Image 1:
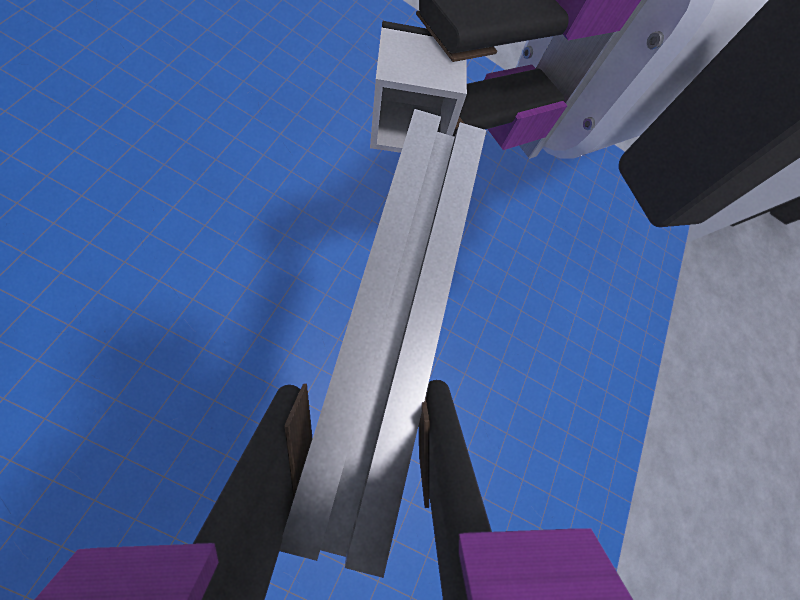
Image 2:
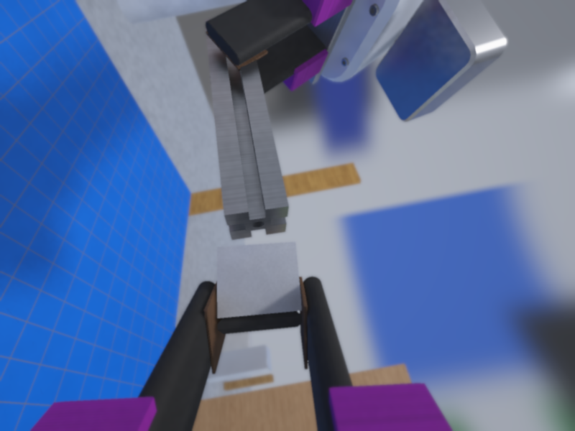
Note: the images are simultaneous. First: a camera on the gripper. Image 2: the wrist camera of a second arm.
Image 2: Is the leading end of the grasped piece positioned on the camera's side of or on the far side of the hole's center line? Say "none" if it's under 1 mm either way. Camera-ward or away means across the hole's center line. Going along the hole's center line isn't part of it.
Camera's side

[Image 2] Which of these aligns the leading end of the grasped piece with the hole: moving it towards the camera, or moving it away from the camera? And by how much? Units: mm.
9 mm away

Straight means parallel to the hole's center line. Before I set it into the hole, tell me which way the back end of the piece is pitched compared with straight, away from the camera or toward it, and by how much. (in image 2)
Away from the camera by 11°

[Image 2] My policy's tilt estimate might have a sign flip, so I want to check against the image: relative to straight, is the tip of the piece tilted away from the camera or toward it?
The tip is tilted toward the camera.

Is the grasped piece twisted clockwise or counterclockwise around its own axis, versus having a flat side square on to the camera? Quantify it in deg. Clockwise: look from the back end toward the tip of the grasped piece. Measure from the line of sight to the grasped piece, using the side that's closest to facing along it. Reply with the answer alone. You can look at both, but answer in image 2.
2° counterclockwise

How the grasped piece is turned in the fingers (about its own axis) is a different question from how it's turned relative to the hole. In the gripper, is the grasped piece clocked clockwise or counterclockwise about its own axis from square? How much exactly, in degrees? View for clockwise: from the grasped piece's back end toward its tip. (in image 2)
6° clockwise

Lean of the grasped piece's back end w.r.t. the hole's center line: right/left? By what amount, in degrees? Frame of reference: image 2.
5° left

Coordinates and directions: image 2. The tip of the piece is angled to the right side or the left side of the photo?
It is angled to the right side.
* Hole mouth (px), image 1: (414, 123)
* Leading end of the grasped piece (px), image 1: (442, 144)
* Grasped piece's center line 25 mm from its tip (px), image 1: (422, 217)
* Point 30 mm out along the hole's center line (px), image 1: (409, 206)
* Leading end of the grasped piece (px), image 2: (258, 224)
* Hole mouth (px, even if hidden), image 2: (257, 250)
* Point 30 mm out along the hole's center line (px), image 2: (253, 174)
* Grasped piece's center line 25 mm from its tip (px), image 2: (248, 165)
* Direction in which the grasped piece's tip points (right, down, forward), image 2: [0.19, 0.88, -0.44]
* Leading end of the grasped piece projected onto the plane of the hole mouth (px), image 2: (259, 246)
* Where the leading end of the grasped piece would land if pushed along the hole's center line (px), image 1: (442, 125)

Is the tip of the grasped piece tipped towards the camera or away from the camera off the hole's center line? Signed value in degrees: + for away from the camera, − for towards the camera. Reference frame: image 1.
-4
